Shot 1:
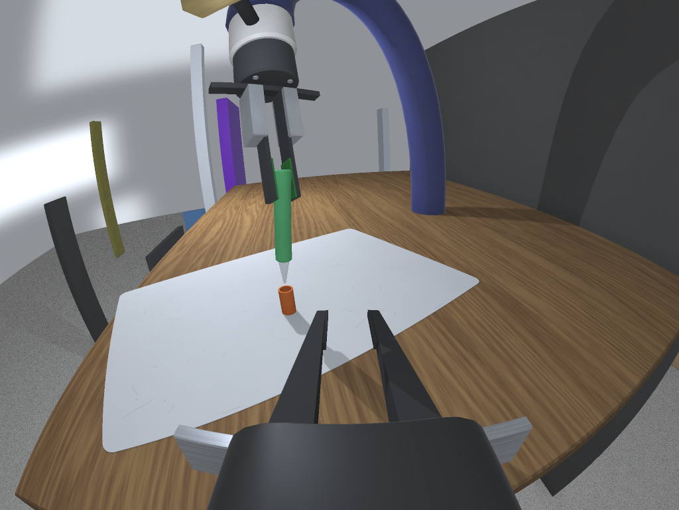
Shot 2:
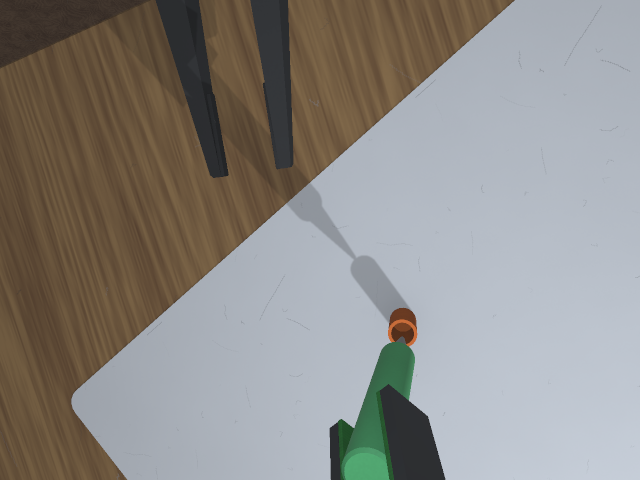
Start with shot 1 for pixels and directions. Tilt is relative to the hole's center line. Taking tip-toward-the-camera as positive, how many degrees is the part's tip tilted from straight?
2 degrees

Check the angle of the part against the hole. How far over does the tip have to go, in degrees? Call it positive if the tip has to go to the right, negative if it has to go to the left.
+6°

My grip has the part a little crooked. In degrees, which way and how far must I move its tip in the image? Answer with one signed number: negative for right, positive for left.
-6°
